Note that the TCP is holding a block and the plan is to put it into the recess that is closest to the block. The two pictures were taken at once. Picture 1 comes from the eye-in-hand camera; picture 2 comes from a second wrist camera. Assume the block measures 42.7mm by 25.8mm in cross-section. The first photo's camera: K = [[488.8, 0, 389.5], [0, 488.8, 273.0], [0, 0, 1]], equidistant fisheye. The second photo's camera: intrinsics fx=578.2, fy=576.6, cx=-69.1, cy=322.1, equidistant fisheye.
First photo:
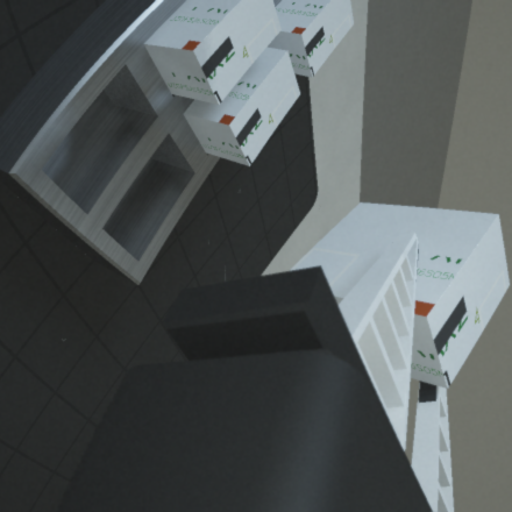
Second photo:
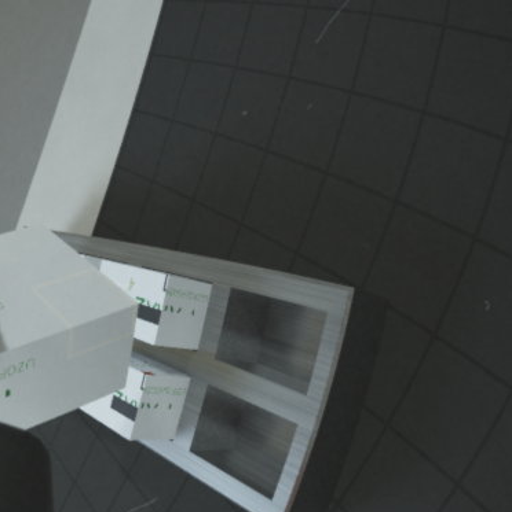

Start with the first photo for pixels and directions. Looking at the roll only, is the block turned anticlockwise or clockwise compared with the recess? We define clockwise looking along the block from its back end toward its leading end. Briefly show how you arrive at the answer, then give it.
Across its leading end, its midline runs from (293, 315) to (371, 234)
Matched to the recess, that would run from (305, 330) to (362, 218)
So it's rolled about 21° clockwise
Answer: Clockwise

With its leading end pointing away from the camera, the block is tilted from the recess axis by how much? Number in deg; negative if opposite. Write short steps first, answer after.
If it were straight, the block would be seen about 71° from end-on
It's seen about 49° from end-on
Its back end leans 71 - 49 = 22° nearer to the camera, so its leading end points further from the camera
Answer: 22

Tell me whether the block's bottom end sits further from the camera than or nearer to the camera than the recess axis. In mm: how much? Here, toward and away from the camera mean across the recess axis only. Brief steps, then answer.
The first photo: leading end at (334, 271), recess at (152, 198)
The second photo: leading end at (82, 301), recess at (267, 337)
Let g be the gap along the axis, d the offset away from the first photo's camera, and s the offset downward in the first photo
s ≈ 0.6 mm
In the first photo it looks 61.6 mm out along the axis: 0.75 g + 0.67 d = 61.6
In the second photo it looks -2.4 mm across the axis (down is positive): -0.98 d - 0.2 s = -2.4
Solving: g = 80.1 mm, d = 2.3 mm
Answer: Further, 2.3 mm

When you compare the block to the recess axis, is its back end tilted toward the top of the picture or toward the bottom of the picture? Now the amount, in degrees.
Up, 8°
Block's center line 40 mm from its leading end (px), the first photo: (444, 292)
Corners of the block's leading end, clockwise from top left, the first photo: (276, 282), (360, 202), (381, 263), (309, 345)
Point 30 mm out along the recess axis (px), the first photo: (209, 221)
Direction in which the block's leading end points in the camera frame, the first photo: [-0.81, -0.14, 0.56]
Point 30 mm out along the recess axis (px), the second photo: (211, 329)
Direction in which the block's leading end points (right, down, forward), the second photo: [0.93, -0.30, 0.24]
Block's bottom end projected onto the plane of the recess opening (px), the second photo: (268, 330)
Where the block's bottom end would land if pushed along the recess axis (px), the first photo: (155, 201)

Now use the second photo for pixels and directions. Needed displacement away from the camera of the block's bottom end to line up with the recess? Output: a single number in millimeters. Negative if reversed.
0.0

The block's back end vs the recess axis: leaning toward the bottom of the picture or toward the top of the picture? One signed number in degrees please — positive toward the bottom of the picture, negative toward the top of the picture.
23

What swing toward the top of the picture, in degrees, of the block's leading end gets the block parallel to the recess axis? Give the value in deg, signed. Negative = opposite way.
-23
